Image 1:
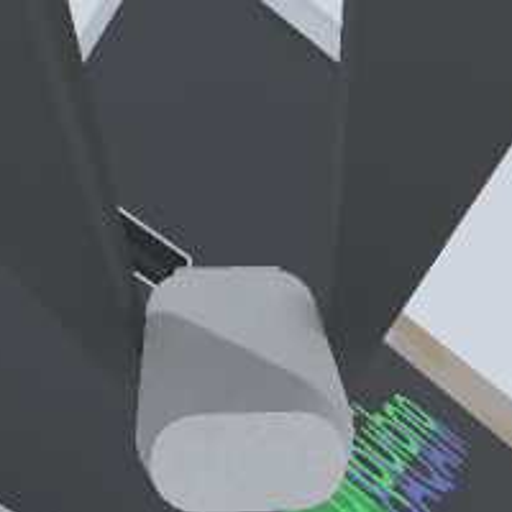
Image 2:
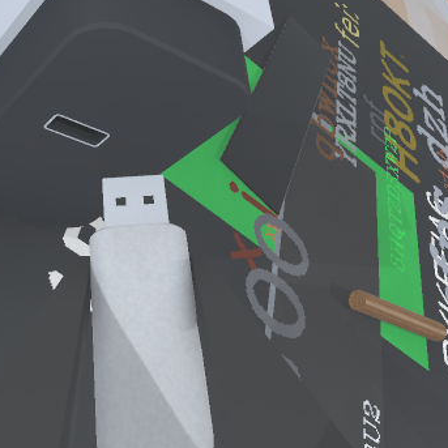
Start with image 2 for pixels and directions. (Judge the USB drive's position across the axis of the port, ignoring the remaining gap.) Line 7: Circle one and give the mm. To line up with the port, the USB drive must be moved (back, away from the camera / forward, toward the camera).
Forward, toward the camera, 1.1 mm
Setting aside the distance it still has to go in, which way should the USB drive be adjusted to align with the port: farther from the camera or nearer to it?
Nearer
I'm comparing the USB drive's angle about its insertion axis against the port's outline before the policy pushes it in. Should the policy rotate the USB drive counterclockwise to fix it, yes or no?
No.
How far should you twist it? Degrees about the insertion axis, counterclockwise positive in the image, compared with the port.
-37
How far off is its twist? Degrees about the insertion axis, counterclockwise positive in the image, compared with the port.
+37
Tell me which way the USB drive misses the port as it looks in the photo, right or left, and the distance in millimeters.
Right, 11.2 millimeters
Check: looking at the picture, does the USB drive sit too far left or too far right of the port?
Too far right
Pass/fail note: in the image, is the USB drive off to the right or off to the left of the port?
Off to the right
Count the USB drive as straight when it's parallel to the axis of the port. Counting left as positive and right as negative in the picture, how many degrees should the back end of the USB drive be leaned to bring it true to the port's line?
2°
